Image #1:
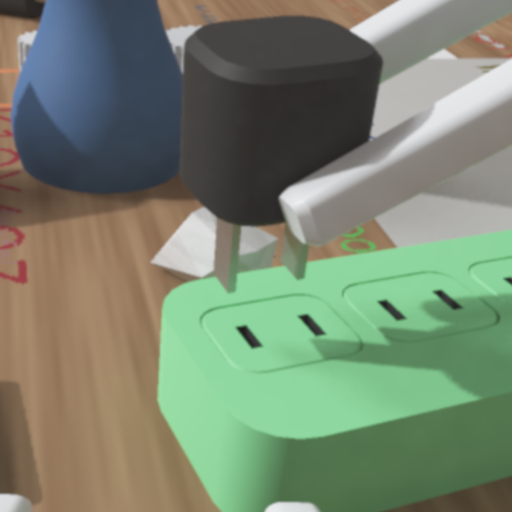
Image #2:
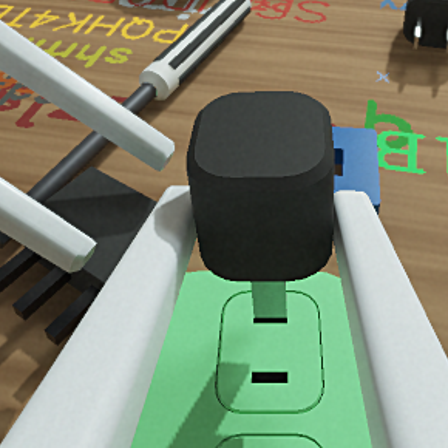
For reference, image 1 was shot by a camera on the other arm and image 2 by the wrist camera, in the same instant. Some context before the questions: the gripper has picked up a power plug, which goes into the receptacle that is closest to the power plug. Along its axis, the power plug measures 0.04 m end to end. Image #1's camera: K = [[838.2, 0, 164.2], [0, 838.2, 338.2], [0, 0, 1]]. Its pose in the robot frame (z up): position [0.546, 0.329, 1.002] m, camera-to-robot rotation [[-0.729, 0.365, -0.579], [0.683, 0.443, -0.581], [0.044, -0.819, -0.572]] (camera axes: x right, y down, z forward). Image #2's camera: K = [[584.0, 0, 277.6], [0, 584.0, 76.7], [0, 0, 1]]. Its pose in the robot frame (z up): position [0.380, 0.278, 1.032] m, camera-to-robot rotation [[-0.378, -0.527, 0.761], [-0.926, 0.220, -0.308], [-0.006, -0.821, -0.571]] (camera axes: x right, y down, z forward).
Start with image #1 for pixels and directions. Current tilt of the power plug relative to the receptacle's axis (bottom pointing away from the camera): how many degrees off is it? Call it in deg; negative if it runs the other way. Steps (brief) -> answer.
If it were straight, the power plug would be seen about 60° from end-on
It's seen about 57° from end-on
Its back end leans 60 - 57 = 3° towards the camera, so its bottom points away from the camera
Answer: 3

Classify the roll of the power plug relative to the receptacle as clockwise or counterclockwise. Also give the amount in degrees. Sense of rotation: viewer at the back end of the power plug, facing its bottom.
1° clockwise

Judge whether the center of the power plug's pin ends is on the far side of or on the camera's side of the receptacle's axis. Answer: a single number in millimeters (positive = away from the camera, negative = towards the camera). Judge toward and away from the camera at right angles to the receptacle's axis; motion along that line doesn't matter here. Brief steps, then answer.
Image #1: bottom at [258, 277], receptacle at [280, 330]
Image #2: bottom at [271, 287], receptacle at [270, 346]
Let g be the gap along the axis, d the offset away from image #1's camera, and s the offset to the right in image #1
s ≈ -5.1 mm
In image #1 it looks 8.4 mm out along the axis: 0.83 g + 0.55 d + 0.01 s = 8.4
In image #2 it looks 0.6 mm across the axis (right is positive): 0.84 d - 0.54 s = 0.6
Solving: g = 11.9 mm, d = -2.6 mm
Answer: -2.6

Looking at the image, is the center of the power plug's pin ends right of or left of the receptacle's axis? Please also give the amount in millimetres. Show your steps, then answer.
Bottom at [258, 277], receptacle at [280, 330]
Gap along the axis ≈ 11.8 mm
Pushed straight in, it lands at [251, 334]
Its miss has a component of 28.5 px left
Scale that way ≈ 5.62 px/mm
Offset = 28.5 / 5.62 = 5.1 mm
Answer: 5.1 mm left
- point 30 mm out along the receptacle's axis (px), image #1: [303, 175]
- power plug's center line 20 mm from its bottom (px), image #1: [269, 170]
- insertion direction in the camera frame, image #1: [-0.04, 0.82, 0.57]
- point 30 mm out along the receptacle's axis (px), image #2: [267, 251]
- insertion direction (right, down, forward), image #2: [0.01, 0.82, 0.57]
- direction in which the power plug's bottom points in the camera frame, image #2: [0.04, 0.84, 0.54]
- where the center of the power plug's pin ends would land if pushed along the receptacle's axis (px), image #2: [272, 321]
